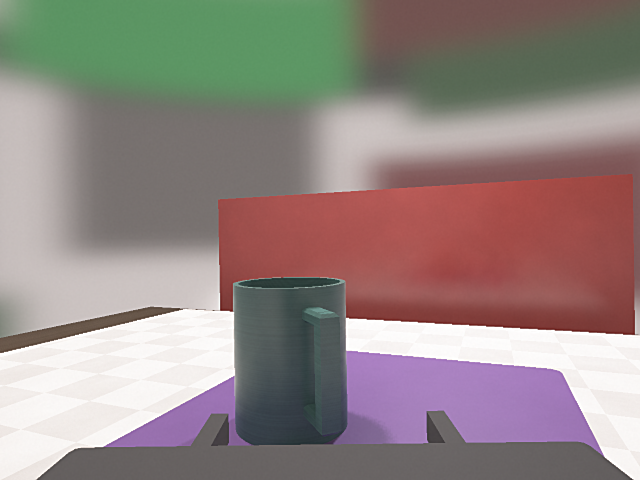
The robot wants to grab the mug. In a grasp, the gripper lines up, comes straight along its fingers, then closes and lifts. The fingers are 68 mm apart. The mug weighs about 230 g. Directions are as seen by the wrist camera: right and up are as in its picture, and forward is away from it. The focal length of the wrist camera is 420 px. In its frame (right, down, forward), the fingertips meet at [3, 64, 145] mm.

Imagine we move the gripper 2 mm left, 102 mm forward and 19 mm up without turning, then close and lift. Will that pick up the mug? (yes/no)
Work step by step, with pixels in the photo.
Open fingertips: [262, 318] and [378, 316]
Their height above the table: 82 mm
Way in: clear.
The fingers overlap it by 16 mm from their tips.
Width at the pads: 16 mm
Once gripped, the pads press on it head-on.
Weight: about 230 g
Center of mass: [294, 363]
The pads can hold that.
Answer: yes
